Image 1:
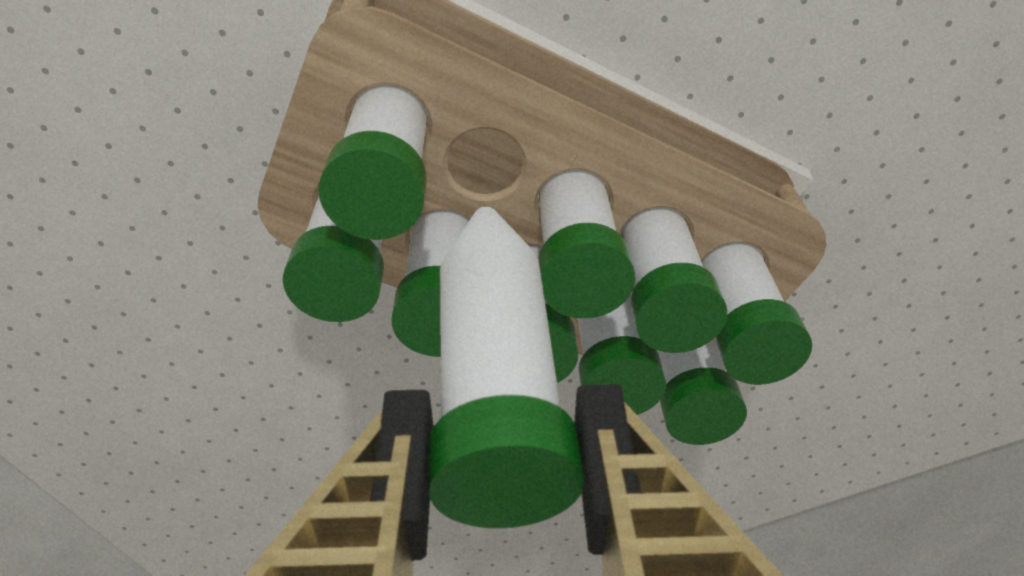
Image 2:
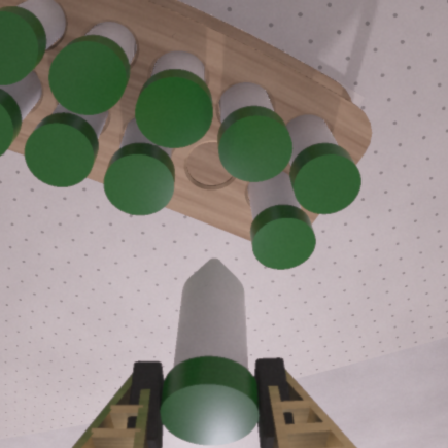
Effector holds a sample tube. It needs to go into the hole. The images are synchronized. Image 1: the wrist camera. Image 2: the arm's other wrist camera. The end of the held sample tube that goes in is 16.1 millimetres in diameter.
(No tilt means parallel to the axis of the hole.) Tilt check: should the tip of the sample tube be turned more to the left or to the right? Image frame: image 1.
right

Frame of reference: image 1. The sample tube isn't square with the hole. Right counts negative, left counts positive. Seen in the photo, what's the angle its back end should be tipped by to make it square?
3°

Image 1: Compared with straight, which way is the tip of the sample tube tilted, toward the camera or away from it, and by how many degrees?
Toward the camera, 6°

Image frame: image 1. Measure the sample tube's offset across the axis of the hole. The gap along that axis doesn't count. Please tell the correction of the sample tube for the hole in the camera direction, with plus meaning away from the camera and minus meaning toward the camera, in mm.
+10.9 mm

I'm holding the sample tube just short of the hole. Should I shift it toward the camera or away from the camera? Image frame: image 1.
I should shift it away from the camera.

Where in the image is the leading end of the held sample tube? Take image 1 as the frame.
(485, 215)

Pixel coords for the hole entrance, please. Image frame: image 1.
(485, 165)

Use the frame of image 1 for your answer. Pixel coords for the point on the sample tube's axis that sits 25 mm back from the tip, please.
(493, 318)

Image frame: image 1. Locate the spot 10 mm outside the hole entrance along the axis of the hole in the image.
(484, 187)

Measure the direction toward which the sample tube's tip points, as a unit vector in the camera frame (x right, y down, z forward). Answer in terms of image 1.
[-0.07, -0.70, 0.71]

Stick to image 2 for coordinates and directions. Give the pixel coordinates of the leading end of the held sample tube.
(214, 263)

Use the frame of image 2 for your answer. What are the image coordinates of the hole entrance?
(212, 166)

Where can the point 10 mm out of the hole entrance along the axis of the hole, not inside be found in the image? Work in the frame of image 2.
(213, 180)

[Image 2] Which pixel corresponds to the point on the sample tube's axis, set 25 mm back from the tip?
(212, 320)

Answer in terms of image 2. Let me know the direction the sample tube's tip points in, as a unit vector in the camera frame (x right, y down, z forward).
[0.02, -0.60, 0.80]

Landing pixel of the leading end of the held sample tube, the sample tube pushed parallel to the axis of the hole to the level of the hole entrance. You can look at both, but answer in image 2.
(211, 193)

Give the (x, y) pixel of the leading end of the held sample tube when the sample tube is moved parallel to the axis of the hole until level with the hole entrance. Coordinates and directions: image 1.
(485, 120)
